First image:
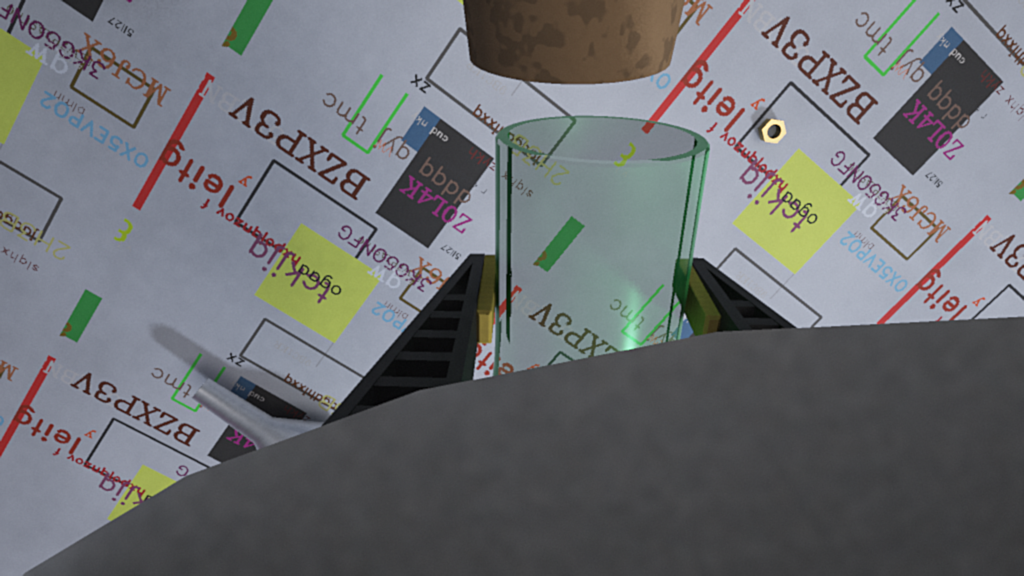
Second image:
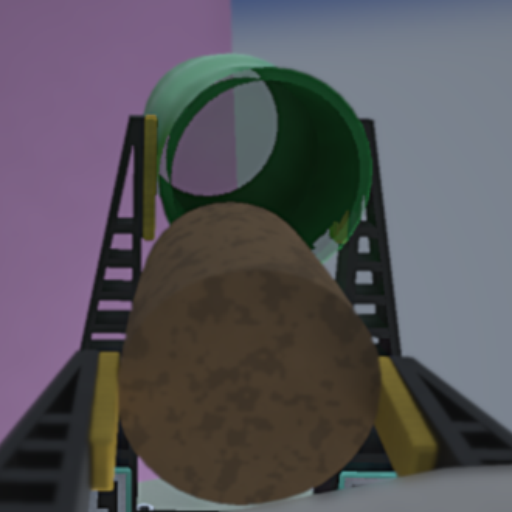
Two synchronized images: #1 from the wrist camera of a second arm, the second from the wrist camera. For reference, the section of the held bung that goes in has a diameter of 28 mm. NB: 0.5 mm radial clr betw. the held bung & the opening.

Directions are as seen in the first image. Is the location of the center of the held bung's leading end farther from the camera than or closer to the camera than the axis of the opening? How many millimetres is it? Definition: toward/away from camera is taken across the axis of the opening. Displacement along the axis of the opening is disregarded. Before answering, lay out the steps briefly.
Leading end at (569, 56), opening at (600, 136)
Gap along the axis ≈ 13.0 mm
Pushed straight in, it lands at (563, 159)
Its miss has a component of 24.3 px closer to the camera
Scale that way ≈ 1.67 px/mm
Offset = 24.3 / 1.67 = 14.6 mm
Answer: 14.6 mm closer
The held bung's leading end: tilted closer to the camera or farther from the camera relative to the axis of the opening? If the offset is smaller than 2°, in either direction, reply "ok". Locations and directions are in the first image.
farther
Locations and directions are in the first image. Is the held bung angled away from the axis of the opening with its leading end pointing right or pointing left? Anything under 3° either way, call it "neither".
neither
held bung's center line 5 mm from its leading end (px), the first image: (571, 13)
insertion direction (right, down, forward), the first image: [-0.01, 0.90, 0.44]
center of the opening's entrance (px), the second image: (265, 179)
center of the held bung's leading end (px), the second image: (226, 286)
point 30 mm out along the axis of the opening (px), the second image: (295, 207)
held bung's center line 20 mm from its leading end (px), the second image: (237, 341)
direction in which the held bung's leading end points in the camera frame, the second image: [0.03, -0.45, 0.89]
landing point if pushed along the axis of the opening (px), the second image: (219, 268)
